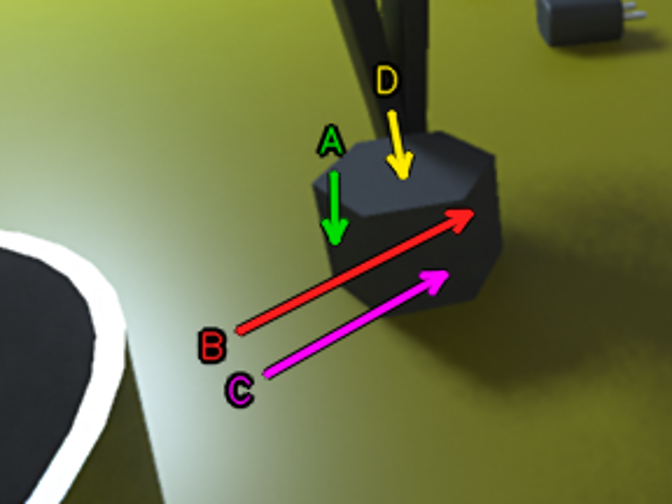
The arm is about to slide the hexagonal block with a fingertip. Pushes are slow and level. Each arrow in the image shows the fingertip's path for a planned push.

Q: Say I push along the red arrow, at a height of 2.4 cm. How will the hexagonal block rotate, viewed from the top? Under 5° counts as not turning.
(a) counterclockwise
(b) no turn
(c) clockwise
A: a

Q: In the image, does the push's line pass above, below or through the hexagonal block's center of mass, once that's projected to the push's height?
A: Below it

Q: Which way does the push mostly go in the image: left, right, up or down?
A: right

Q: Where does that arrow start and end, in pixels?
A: From [239, 331] to [469, 213]
